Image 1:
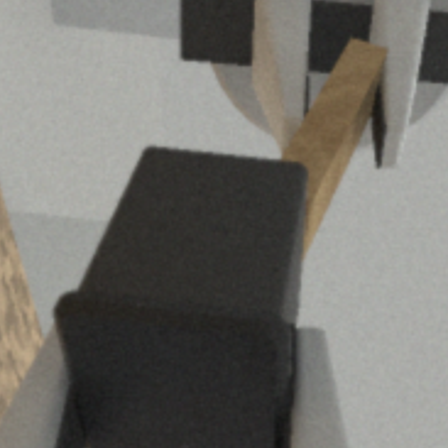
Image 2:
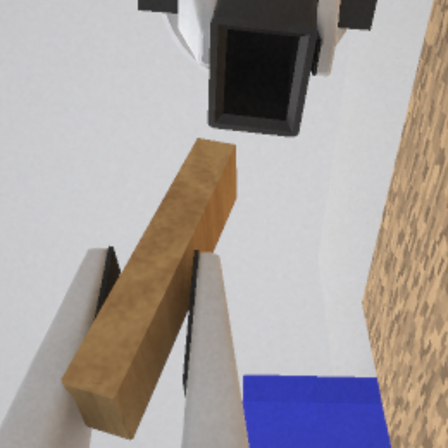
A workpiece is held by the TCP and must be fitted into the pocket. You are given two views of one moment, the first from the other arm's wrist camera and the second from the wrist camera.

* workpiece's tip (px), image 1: (283, 227)
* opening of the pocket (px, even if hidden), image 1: (226, 237)
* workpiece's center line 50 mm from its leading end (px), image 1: (349, 100)
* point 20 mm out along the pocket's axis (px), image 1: (247, 166)
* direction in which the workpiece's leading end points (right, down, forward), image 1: [-0.28, 0.63, -0.72]
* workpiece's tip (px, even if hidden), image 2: (218, 167)
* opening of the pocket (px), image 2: (258, 82)
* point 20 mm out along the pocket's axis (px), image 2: (251, 132)
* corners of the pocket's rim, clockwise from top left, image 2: (226, 33), (299, 41), (285, 125), (222, 118)
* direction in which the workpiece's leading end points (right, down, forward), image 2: [0.29, -0.69, 0.67]
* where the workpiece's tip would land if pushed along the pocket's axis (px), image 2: (227, 119)
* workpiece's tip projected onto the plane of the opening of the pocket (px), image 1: (268, 298)
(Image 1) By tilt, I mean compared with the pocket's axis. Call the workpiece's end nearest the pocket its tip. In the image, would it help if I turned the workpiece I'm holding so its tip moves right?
Yes
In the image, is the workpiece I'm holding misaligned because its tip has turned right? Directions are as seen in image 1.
No
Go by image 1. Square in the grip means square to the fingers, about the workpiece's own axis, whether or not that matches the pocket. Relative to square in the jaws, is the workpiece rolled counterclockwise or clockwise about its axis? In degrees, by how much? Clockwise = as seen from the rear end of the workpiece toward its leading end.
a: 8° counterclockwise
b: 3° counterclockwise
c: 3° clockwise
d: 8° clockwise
b
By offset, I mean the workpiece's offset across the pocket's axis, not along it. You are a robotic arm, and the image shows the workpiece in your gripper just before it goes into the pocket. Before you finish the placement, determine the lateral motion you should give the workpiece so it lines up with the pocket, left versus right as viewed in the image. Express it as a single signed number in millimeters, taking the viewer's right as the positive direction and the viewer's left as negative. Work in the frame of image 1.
-9.2 mm
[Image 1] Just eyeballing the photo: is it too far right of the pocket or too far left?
It's too far right.
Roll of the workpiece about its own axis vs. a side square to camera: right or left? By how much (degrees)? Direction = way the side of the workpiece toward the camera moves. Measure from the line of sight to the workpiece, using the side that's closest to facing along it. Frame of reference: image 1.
left, 14°
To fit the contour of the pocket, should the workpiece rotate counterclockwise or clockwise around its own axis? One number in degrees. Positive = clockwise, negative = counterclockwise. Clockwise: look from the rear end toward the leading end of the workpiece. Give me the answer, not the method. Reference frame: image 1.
5
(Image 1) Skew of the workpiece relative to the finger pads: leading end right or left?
left
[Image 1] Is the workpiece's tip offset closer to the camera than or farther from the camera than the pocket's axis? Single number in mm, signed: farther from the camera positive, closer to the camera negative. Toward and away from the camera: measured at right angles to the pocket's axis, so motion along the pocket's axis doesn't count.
11.5
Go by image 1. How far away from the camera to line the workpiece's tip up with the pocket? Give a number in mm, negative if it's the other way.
-11.5
